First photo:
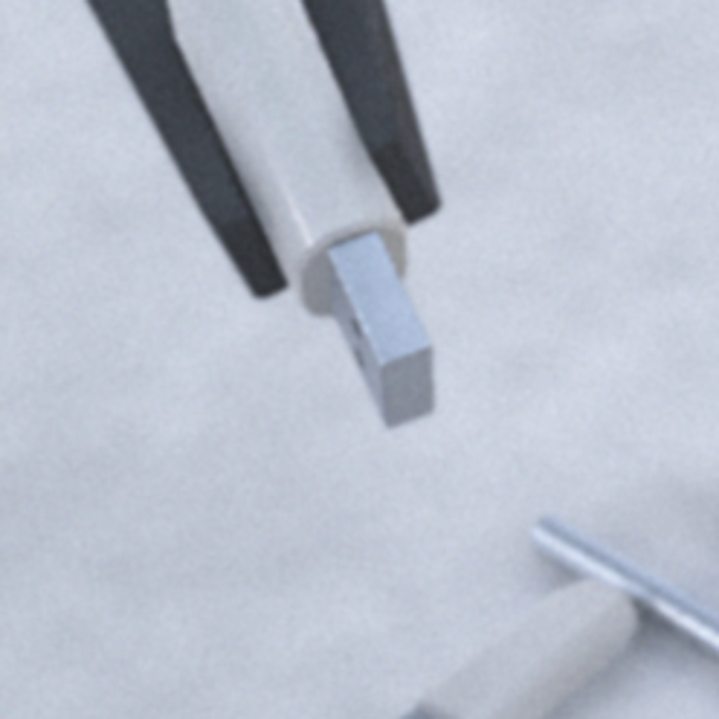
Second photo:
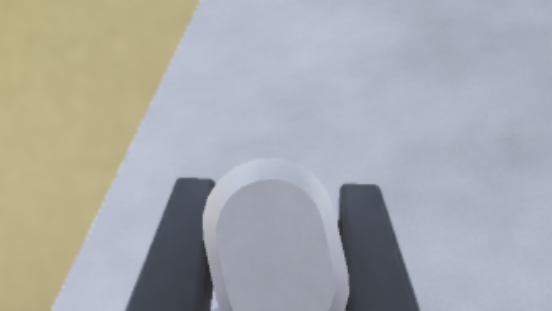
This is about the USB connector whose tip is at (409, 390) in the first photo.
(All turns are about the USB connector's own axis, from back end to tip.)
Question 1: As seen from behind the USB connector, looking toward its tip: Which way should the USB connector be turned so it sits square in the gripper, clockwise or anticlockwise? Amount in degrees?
14° clockwise
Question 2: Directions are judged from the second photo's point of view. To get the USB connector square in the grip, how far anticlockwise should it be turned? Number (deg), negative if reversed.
-14
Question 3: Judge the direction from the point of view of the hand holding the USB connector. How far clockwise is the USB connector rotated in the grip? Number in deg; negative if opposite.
-14
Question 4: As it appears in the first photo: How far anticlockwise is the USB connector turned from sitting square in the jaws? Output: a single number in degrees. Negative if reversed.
-14
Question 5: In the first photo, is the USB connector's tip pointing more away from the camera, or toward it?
Toward
